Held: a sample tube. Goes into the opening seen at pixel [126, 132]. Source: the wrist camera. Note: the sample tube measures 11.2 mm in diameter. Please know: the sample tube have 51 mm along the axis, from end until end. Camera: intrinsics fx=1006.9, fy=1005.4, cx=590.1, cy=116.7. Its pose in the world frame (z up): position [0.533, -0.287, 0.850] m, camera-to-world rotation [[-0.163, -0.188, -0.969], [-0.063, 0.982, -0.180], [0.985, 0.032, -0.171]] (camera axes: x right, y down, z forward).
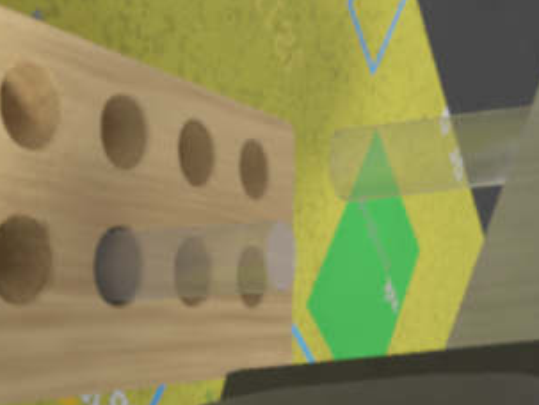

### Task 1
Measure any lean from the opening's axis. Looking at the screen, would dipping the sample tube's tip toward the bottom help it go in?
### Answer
No

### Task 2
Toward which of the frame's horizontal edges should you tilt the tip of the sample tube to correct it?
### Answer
Toward the top edge

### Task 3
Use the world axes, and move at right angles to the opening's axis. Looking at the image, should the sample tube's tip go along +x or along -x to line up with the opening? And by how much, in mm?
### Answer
-x, 8 mm

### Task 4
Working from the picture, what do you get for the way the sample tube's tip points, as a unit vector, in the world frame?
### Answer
[0.11, 0.17, -0.98]

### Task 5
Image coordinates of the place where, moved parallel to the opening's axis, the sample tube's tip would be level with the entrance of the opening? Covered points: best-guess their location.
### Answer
(95, 185)

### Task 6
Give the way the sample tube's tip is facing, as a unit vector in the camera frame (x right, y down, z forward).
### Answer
[-0.99, 0.12, 0.03]

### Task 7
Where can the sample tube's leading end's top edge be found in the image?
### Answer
(334, 133)

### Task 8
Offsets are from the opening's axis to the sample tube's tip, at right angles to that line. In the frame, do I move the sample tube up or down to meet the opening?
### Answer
up

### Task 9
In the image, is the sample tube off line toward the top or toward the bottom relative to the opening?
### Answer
Toward the bottom

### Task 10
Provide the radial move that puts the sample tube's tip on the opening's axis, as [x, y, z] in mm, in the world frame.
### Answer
[-7.6, -9.9, -1.1]

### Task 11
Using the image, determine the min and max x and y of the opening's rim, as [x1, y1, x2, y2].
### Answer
[102, 94, 149, 170]

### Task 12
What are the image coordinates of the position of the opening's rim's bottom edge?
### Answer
(129, 170)

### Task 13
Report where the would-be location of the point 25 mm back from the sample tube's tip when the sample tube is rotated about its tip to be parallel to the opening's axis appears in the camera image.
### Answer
(496, 154)

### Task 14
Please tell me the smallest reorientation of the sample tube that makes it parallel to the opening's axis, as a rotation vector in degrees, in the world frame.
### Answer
[-4, 6, 1]

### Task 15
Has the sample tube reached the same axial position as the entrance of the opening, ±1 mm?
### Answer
No

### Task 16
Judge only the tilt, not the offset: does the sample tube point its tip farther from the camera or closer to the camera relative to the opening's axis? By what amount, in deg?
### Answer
Closer, 7 degrees

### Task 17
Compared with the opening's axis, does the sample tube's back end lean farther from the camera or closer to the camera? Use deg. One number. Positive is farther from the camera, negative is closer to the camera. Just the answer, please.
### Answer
7

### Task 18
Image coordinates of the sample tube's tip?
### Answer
(338, 166)

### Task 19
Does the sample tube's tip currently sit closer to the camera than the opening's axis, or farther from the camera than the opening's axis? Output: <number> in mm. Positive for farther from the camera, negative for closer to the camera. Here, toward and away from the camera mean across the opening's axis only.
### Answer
-9

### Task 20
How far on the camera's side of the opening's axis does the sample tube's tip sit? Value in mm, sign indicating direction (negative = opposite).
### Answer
9

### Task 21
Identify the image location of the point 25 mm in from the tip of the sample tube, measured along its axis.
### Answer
(499, 146)
